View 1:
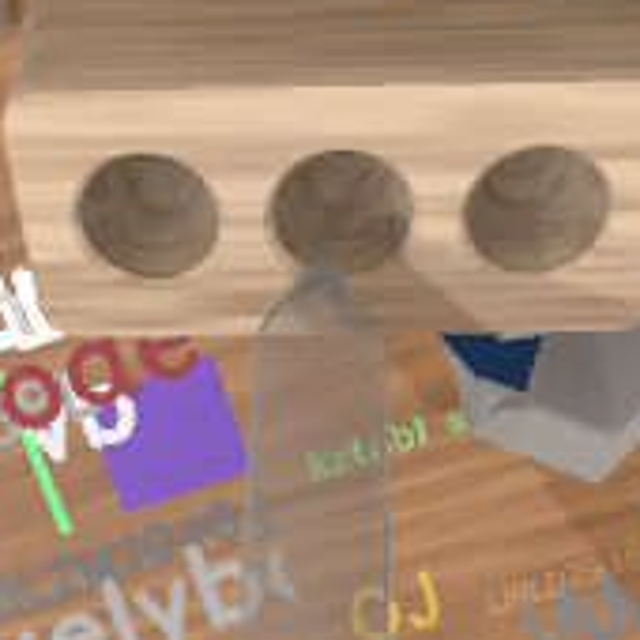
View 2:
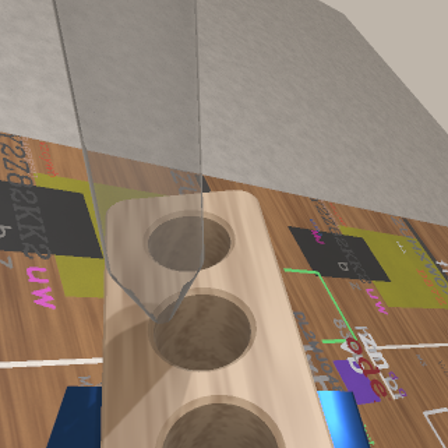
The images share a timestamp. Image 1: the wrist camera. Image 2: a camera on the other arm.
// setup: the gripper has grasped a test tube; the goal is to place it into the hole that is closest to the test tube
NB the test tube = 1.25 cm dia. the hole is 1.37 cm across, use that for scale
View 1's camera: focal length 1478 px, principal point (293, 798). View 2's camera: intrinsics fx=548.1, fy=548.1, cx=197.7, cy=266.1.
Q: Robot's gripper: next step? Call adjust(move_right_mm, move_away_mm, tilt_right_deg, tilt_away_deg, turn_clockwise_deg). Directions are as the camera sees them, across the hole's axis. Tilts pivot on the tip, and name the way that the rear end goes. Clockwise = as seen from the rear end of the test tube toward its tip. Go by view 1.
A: adjust(1.9, -5.5, 0, 0, 0)
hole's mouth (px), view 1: (342, 220)
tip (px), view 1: (321, 274)
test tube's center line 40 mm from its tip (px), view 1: (315, 577)
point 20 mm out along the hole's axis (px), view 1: (341, 359)
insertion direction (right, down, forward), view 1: [0.02, -0.83, 0.56]
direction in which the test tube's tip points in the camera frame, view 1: [0.02, -0.83, 0.56]
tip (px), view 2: (161, 315)
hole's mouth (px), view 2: (201, 326)
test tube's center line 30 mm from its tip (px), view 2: (139, 122)
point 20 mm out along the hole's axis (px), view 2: (197, 214)
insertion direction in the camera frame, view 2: [0.03, 0.72, 0.70]
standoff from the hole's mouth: 0.9 mm
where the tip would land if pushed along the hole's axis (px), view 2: (162, 319)
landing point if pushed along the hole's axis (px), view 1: (321, 268)
